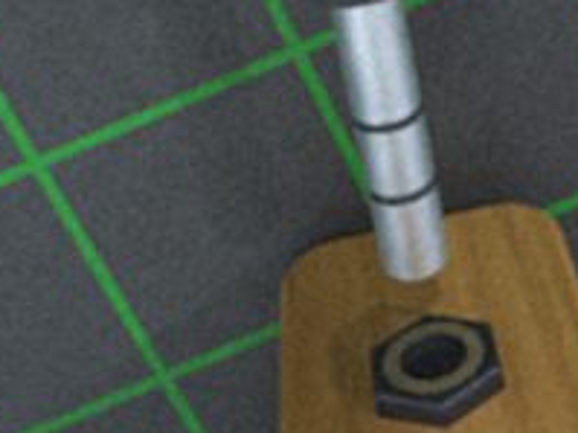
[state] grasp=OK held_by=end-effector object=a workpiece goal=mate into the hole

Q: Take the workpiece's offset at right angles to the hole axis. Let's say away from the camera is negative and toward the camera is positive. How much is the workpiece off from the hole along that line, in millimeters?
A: -2.6 mm
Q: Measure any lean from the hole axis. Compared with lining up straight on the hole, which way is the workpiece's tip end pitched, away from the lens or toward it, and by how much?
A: Away from the lens, 2°
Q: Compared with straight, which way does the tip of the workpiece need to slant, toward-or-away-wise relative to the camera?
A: Toward the camera
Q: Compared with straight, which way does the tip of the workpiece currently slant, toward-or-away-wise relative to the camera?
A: Away from the camera
